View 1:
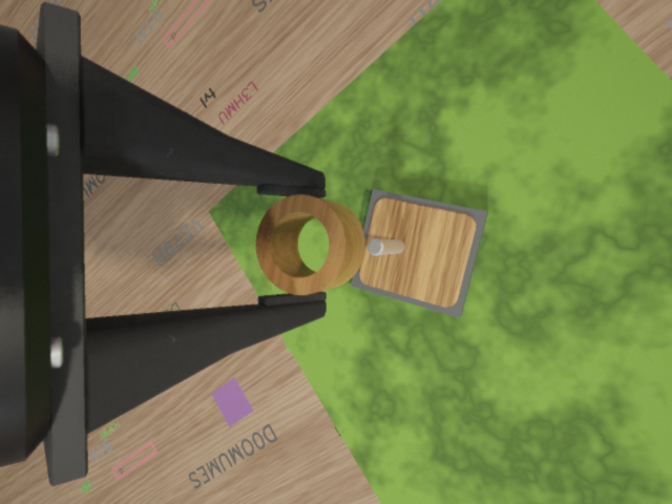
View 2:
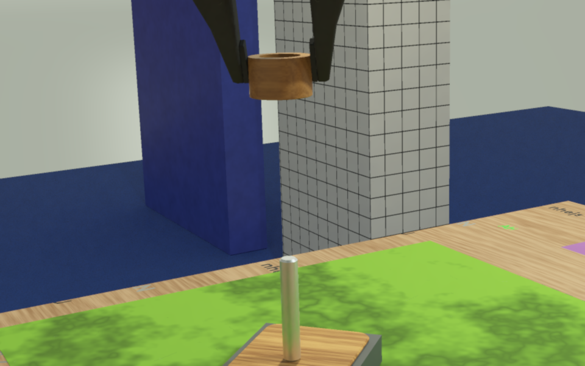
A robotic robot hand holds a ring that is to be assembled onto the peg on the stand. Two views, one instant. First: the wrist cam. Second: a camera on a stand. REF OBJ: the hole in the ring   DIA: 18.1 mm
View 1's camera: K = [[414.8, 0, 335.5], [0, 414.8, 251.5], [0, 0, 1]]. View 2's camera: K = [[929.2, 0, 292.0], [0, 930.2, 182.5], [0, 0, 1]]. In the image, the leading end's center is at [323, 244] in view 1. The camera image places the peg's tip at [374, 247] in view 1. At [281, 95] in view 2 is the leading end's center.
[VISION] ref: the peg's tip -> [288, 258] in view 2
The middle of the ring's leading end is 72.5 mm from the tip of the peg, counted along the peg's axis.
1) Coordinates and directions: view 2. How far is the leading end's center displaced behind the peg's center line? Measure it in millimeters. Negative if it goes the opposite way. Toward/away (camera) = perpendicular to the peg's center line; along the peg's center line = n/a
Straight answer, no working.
4.8
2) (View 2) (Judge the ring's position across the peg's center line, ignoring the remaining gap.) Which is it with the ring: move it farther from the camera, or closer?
Move it closer to the camera, 4.8 mm.
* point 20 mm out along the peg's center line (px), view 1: [361, 247]
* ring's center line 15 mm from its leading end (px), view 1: [302, 244]
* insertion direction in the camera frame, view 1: [0.37, -0.02, 0.93]
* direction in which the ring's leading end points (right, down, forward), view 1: [0.37, -0.02, 0.93]
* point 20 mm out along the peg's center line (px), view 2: [286, 215]
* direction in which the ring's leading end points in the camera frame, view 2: [0.03, 0.97, 0.23]
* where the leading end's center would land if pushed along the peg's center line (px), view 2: [286, 254]
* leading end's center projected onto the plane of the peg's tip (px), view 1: [384, 244]
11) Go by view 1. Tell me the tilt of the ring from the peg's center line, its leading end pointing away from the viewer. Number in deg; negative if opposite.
0
